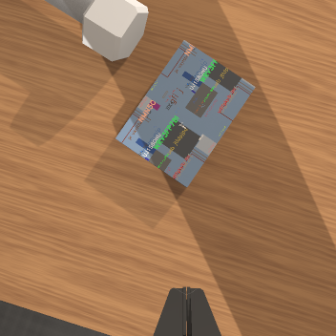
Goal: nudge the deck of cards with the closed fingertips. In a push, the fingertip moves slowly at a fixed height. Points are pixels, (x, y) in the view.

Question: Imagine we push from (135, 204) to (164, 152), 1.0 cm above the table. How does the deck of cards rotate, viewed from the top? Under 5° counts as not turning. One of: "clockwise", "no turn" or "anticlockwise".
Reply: no turn
